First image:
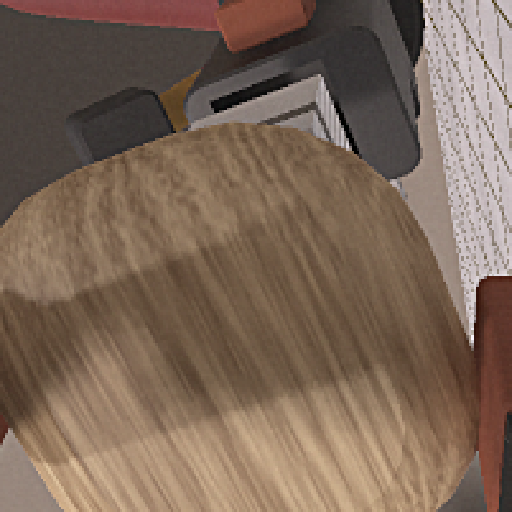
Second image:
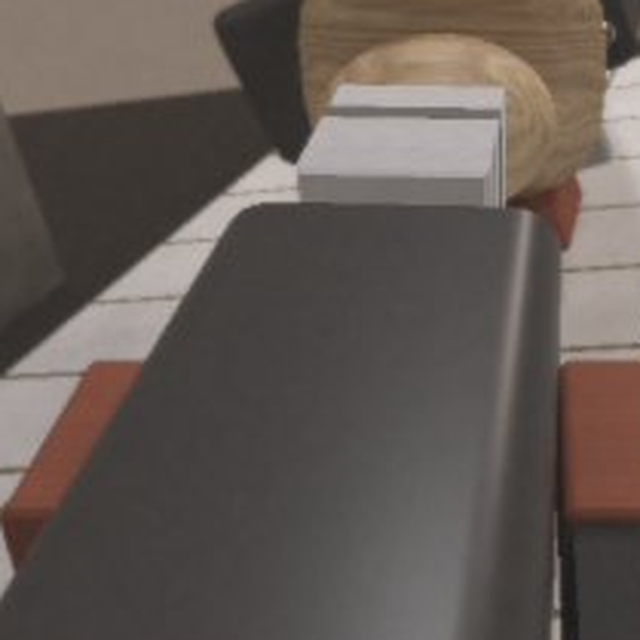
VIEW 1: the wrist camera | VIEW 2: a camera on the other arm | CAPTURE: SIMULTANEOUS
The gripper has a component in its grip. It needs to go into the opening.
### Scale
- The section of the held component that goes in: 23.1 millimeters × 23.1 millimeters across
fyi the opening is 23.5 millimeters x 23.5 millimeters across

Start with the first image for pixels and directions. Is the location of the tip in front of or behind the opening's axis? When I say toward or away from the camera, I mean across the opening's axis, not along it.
in front

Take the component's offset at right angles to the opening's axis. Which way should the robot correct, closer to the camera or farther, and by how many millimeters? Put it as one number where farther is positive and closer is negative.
+4.7 mm

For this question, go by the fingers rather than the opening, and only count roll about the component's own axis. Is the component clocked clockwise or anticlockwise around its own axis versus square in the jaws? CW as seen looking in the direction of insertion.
anticlockwise

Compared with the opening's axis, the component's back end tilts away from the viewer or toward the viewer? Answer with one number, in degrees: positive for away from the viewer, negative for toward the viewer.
0
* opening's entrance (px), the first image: (288, 134)
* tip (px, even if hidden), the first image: (283, 157)
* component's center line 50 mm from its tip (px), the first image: (251, 297)
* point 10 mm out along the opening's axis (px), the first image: (284, 151)
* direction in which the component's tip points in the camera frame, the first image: [-0.02, -0.38, 0.93]
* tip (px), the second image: (396, 258)
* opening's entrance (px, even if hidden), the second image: (394, 354)
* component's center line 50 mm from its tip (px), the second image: (442, 108)
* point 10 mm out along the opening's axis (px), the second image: (407, 304)
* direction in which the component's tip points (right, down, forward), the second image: [-0.05, 0.49, -0.87]
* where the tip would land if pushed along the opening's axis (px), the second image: (359, 376)
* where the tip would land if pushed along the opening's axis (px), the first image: (293, 112)

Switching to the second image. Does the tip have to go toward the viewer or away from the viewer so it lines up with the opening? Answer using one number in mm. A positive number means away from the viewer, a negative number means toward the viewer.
-3.7

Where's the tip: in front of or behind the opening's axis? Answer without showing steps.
behind
